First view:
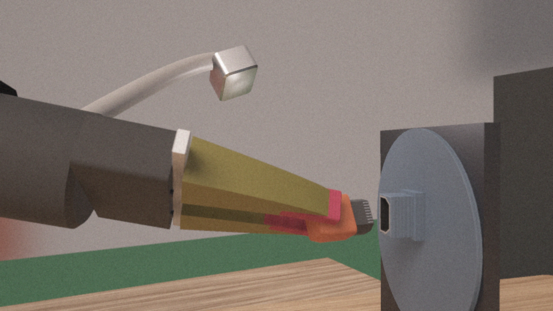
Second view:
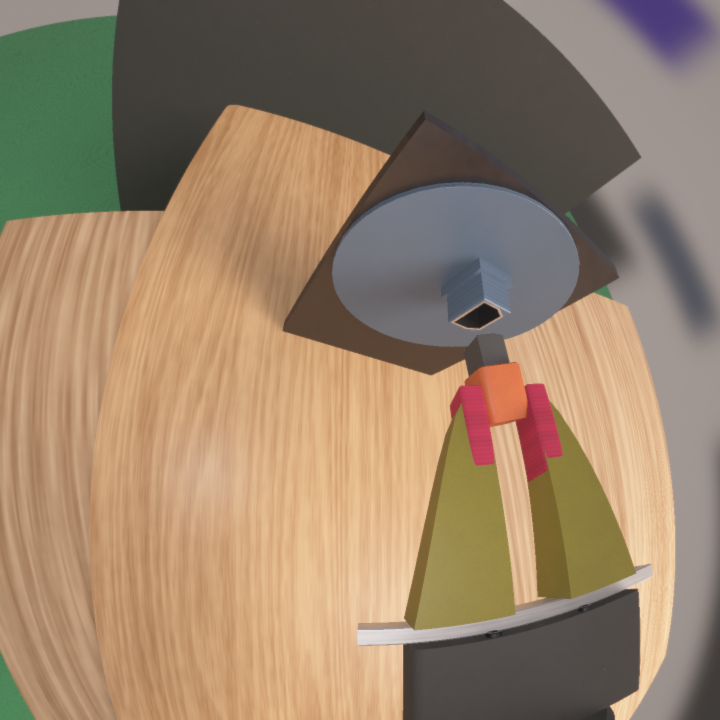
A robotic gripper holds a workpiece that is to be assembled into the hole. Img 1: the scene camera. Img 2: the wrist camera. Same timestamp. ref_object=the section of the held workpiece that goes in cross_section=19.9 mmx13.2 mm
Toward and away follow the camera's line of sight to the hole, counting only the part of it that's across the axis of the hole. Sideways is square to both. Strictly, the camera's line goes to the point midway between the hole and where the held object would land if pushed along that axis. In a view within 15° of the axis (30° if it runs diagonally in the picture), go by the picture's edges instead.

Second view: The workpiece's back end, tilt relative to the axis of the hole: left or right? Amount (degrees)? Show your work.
Tip at (483, 342)
30 mm back along its center line: (498, 409)
If it were straight, that would be at (487, 408)
The difference has a component of 11.3 px right
At about 2.4 px/mm, that's 11.3 / 2.4 = 4.7 mm
Its back end leans asin(4.7 / 30) = 9° that way, so its tip points left
=> 9° right

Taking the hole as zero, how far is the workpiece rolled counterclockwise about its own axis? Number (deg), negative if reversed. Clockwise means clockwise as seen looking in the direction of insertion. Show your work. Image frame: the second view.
Across its tip, its midline runs from (469, 343) to (496, 340)
Matched to the hole, that would run from (473, 341) to (492, 343)
So it's rolled about 27° counterclockwise
=> 27

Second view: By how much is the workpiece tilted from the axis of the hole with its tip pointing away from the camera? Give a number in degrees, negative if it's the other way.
-10

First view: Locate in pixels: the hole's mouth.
(384, 215)

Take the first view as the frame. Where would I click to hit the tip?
(365, 215)

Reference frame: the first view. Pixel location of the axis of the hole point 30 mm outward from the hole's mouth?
(336, 216)

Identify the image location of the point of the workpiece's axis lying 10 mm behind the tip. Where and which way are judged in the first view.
(351, 216)

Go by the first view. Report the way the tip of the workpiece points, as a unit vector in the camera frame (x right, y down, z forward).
[0.93, -0.02, 0.37]

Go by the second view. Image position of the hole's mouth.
(479, 317)

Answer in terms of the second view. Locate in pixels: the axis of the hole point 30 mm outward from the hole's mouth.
(483, 379)

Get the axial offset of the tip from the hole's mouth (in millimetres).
12.3

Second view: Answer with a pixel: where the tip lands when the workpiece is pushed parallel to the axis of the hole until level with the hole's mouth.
(481, 318)

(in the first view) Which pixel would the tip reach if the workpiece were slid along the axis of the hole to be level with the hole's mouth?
(385, 214)

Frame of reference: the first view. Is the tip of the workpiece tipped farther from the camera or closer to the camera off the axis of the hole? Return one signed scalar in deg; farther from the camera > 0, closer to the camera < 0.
13

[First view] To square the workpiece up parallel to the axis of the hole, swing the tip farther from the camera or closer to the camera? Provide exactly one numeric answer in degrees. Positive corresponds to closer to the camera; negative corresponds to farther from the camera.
13
